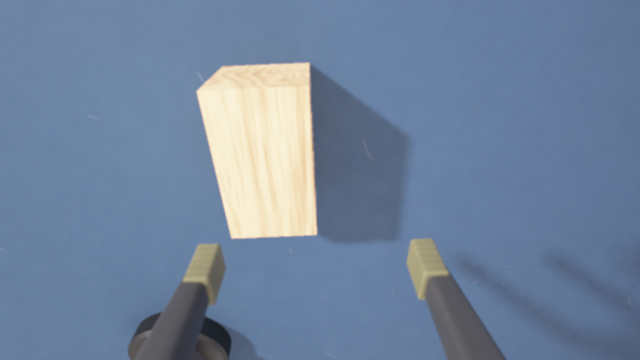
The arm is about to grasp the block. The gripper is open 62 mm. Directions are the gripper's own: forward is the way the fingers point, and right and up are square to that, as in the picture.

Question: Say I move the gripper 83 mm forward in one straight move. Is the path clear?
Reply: No

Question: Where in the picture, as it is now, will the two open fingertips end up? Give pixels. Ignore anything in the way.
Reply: (258, 147) and (369, 145)

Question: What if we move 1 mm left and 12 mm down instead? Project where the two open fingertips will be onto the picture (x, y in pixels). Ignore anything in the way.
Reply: (227, 281) and (401, 276)

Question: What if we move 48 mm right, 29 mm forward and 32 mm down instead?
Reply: (352, 259) and (484, 255)

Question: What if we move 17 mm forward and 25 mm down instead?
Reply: (243, 270) and (389, 266)

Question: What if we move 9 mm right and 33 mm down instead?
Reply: (260, 317) and (418, 312)

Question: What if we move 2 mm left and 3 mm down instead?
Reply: (218, 263) and (400, 258)

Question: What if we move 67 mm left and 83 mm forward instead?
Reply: (136, 149) and (248, 147)

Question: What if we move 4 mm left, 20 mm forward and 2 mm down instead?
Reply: (225, 222) and (384, 219)

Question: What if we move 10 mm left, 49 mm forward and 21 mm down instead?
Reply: (234, 216) and (358, 213)
